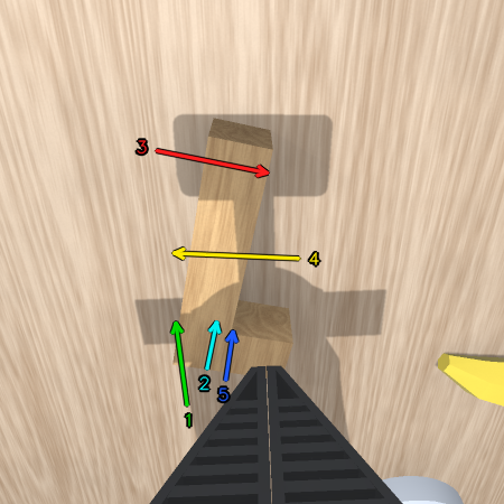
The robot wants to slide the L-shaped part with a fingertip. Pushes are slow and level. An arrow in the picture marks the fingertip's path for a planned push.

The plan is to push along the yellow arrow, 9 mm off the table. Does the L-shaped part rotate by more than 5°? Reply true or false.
true
